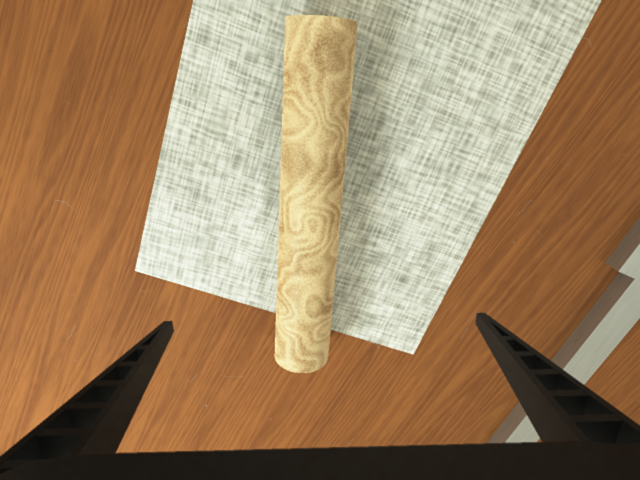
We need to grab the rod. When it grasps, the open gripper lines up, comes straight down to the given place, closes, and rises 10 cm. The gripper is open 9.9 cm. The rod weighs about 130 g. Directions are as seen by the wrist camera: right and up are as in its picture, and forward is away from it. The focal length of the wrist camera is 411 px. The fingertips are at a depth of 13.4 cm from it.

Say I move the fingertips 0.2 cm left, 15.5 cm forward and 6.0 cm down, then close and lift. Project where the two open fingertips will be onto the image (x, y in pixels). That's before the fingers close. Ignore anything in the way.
(249, 364) and (390, 361)

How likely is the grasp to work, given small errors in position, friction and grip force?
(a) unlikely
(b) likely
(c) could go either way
a
